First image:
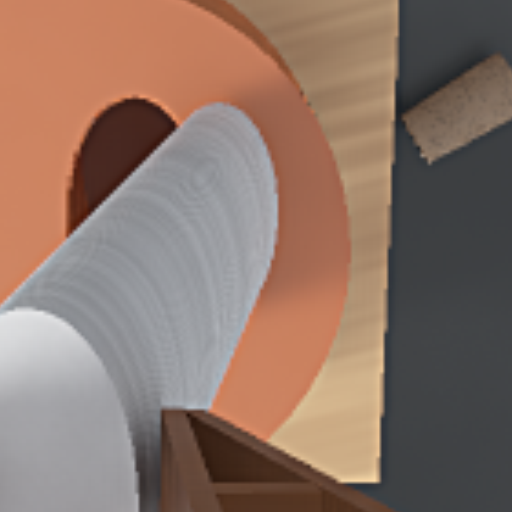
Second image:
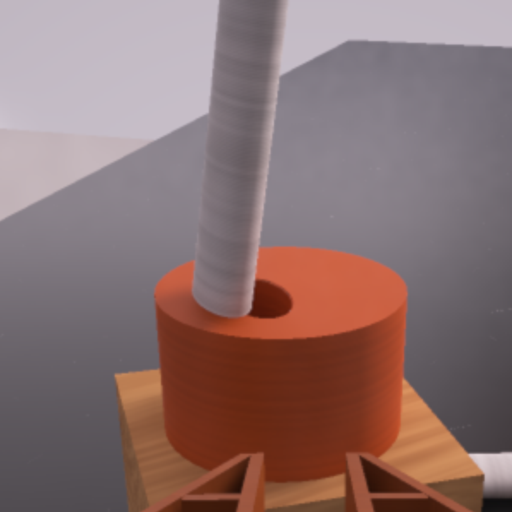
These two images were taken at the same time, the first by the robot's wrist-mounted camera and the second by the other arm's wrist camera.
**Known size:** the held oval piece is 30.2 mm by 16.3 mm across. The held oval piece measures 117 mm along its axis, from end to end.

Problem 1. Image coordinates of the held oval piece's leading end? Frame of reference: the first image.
[217, 214]
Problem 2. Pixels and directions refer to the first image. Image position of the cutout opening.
[134, 214]
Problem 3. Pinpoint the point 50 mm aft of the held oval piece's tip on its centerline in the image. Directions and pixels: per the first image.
[162, 299]
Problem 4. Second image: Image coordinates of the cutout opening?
[259, 297]
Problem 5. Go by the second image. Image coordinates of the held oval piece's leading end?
[221, 297]
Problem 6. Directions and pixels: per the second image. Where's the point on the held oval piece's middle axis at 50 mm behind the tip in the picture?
[240, 121]
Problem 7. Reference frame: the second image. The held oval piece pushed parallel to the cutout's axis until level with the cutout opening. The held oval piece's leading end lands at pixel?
[221, 301]
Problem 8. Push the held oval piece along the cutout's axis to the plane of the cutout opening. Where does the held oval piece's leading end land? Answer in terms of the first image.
[216, 212]
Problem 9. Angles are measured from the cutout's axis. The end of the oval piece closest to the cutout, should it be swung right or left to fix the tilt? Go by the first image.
It should be swung left.
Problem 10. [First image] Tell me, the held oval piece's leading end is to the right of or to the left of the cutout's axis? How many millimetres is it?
Right, 11.2 mm
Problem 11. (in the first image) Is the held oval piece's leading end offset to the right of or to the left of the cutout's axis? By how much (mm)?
Right, 11.2 mm
